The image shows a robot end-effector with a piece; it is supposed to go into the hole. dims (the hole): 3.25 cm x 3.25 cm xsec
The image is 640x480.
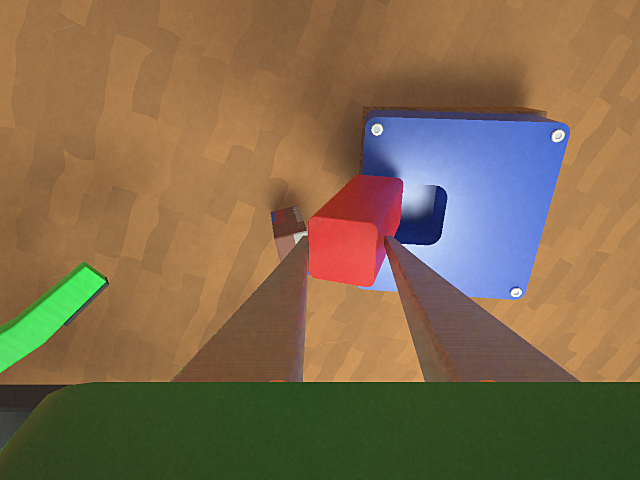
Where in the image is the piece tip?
(376, 200)
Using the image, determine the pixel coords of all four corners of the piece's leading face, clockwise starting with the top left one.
(352, 173), (404, 178), (399, 227), (351, 221)
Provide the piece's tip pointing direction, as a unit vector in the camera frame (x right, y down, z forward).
[0.32, -0.38, 0.87]
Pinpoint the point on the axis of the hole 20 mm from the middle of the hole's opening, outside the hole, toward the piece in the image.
(416, 230)
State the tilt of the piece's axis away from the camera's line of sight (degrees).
20
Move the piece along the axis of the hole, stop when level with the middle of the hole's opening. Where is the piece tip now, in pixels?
(376, 197)
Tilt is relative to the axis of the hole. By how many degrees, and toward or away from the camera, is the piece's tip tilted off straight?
4 degrees, away from the camera.
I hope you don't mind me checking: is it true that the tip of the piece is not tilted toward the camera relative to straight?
Yes
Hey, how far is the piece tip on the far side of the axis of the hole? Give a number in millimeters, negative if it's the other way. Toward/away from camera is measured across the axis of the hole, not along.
-13
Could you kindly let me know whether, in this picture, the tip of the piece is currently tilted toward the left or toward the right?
The tip is tilted toward the right.
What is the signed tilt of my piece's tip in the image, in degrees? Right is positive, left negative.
12°
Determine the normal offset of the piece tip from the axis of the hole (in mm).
20
